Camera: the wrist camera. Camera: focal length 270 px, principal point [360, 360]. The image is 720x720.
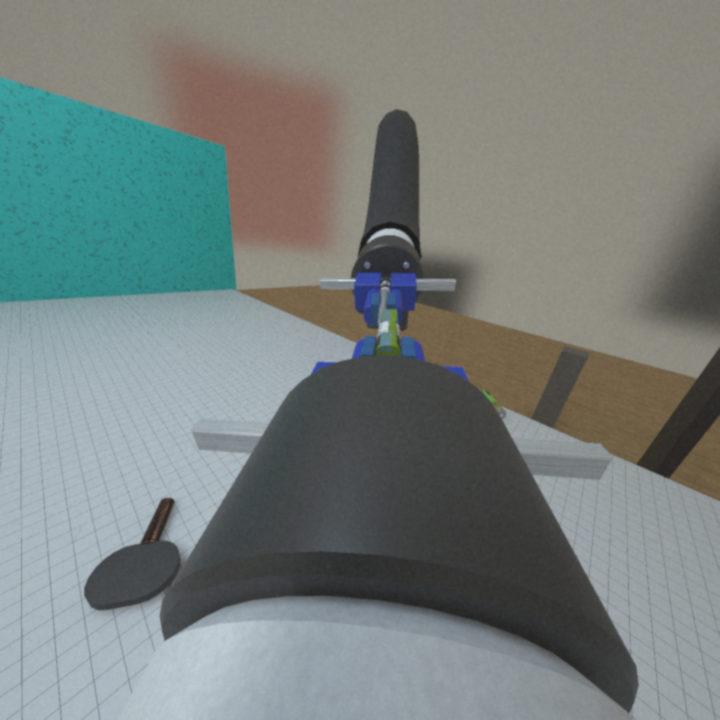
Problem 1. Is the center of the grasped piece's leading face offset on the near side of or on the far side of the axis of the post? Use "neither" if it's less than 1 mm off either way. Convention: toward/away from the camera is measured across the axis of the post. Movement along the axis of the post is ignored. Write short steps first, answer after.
Leading end at [389, 320], post at [382, 319]
Gap along the axis ≈ 1.4 mm
Pushed straight on, it lands at [389, 319]
Its miss has a component of 0.2 px to the far side
Scale that way ≈ 1.34 px/mm
Offset = 0.2 / 1.34 = 0.1 mm
Answer: neither
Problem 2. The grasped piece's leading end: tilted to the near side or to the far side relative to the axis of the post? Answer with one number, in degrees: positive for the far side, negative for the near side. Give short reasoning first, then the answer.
If it were straight, the grasped piece would be seen about 26° from end-on
It's seen about 19° from end-on
Its tail end leans 26 - 19 = 7° to the near side, so its leading end points to the far side
Answer: 7
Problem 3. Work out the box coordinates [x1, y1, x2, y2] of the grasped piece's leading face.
[381, 309, 397, 332]
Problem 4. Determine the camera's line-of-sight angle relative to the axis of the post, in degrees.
26
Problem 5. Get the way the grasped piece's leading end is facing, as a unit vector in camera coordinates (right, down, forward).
[0.11, -0.46, 0.88]
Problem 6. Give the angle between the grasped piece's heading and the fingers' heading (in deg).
0
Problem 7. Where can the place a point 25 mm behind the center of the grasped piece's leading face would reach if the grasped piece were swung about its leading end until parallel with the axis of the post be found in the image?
[388, 339]
